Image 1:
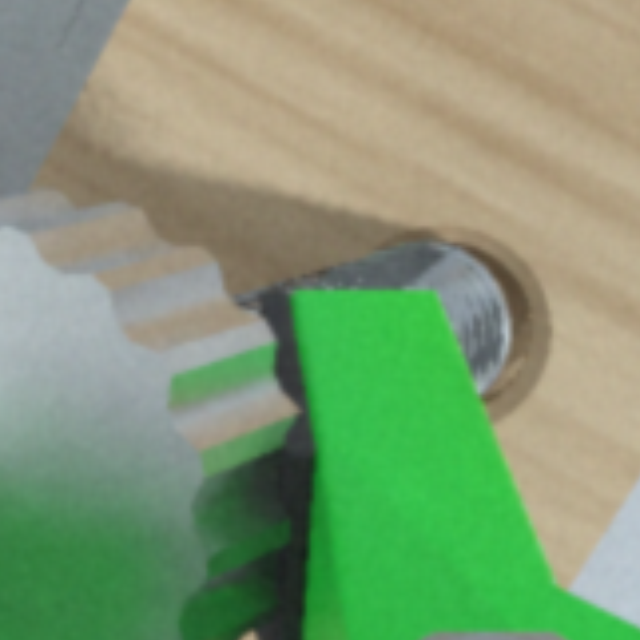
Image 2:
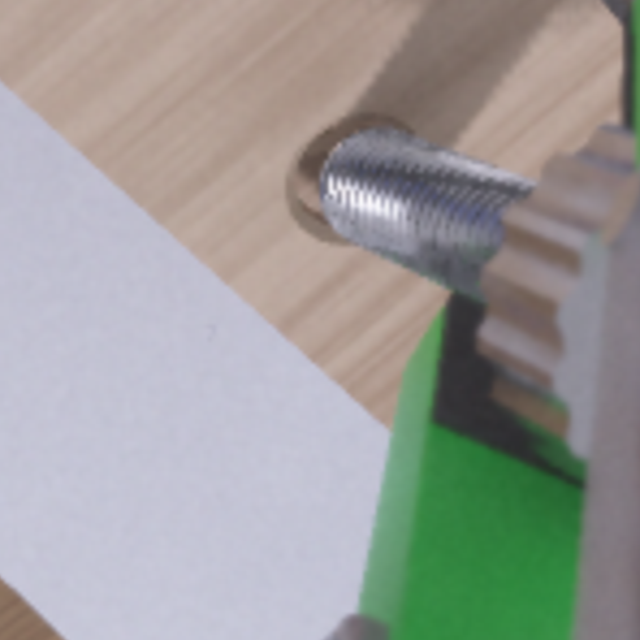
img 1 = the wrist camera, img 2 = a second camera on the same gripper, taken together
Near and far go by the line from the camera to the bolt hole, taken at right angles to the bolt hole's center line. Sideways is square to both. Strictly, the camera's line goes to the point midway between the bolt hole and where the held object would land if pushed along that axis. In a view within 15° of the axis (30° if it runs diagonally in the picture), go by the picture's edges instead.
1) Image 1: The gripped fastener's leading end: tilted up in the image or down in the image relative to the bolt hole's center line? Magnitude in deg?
1° down
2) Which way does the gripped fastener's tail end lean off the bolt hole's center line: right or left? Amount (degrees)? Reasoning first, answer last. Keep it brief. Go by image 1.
Leading end at [431, 326]
50 mm back along its center line: [76, 456]
If it were straight, that would be at [375, 499]
The difference has a component of 306.6 px left
At about 19.08 px/mm, that's 306.6 / 19.08 = 16.1 mm
Its tail end leans asin(16.1 / 50) = 19° that way, so its leading end points right
=> 19° left
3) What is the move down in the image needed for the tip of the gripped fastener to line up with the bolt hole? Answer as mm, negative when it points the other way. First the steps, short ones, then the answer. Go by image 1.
Leading end at [431, 326], bolt hole at [441, 332]
Gap along the axis ≈ 1.9 mm
Pushed straight in, it lands at [432, 321]
Its miss has a component of 10.0 px up in the image
Scale that way ≈ 14.36 px/mm
Offset = 10.0 / 14.36 = 0.7 mm
=> 0.7
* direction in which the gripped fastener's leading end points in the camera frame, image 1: [0.53, -0.19, 0.83]
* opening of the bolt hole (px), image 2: [358, 180]
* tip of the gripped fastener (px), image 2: [372, 185]
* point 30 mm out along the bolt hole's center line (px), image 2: [451, 340]
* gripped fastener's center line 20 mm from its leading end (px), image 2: [462, 223]
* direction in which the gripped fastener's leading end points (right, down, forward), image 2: [-0.49, -0.20, 0.85]
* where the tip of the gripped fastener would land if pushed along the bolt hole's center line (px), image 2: [367, 176]
